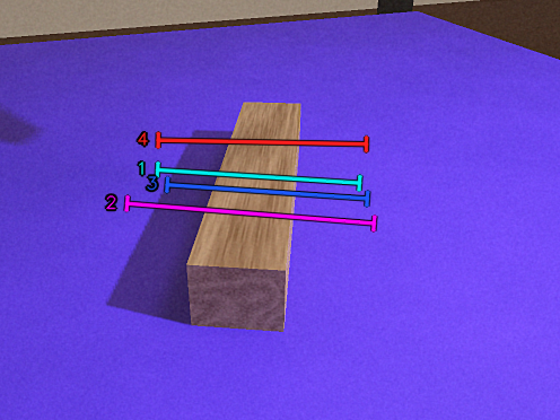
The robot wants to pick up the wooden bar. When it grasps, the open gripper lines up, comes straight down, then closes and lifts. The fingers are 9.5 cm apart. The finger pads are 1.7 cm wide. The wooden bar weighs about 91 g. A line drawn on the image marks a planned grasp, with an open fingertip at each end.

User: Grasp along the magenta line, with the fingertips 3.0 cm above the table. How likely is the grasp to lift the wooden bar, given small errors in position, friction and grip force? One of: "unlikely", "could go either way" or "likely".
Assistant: unlikely
